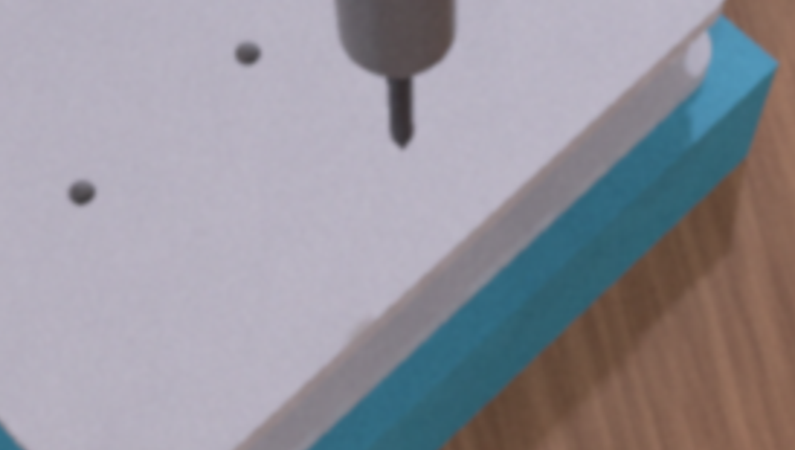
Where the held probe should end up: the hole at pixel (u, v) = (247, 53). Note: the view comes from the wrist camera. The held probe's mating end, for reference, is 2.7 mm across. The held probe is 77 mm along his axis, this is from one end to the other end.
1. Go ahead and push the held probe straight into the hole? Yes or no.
No. Shift the held probe 15.9 mm left and 25.2 mm to the far side. Then push it straight in.

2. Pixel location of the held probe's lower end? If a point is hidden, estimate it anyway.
(402, 148)

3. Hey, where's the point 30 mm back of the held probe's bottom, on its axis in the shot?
(396, 13)

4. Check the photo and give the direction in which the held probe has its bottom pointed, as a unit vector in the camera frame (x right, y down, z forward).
[0.00, 0.40, 0.92]

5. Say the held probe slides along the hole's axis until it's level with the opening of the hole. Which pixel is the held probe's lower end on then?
(408, 218)

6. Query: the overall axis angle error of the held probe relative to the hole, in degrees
1°
